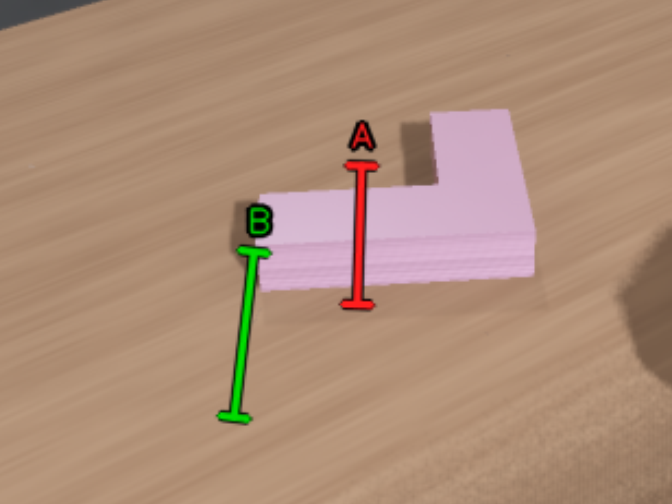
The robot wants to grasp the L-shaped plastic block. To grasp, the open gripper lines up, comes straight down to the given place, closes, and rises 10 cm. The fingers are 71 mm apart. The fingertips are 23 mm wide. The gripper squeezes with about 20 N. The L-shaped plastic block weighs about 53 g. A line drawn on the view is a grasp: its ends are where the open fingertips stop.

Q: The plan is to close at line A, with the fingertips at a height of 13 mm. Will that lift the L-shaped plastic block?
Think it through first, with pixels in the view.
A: Open fingertips: (361, 165) and (357, 304)
Way in: clear.
The fingers overlap it by 4 mm from their tips.
Width at the pads: 27 mm
Once gripped, the pads press on it head-on.
Weight: about 53 g
Center of mass: (424, 210), 24 mm horizontally from the middle of where it's gripped
The pads can hold that.
Answer: Yes.
